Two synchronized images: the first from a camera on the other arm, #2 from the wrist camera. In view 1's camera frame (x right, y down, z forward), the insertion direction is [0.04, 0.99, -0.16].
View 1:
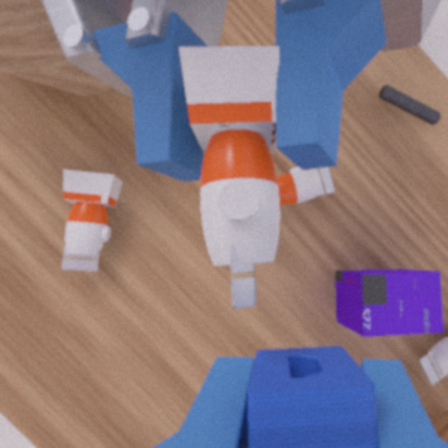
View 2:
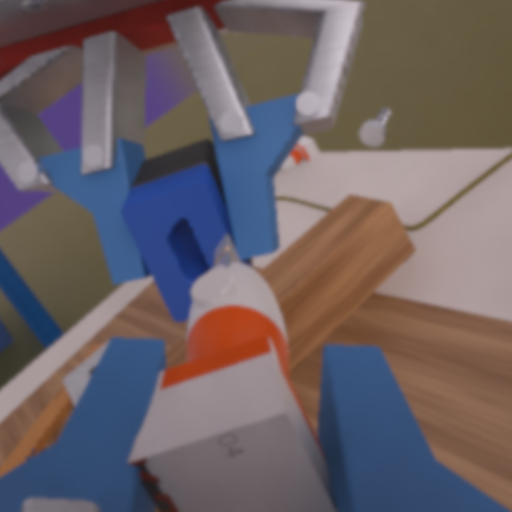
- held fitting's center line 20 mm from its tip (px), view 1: x=240, y=190
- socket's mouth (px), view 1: x=304, y=364
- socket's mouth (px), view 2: x=189, y=255
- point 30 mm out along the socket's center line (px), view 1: x=298, y=192
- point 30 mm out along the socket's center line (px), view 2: x=170, y=373
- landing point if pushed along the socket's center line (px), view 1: x=247, y=368
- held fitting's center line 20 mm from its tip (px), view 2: x=237, y=351
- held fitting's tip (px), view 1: x=246, y=304
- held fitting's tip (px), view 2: x=233, y=268
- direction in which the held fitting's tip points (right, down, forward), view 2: [0.01, -0.32, 0.95]
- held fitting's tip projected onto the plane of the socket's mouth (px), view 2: x=234, y=237
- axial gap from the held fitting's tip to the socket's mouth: 10 mm
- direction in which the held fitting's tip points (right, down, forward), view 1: [0.08, 0.98, -0.16]
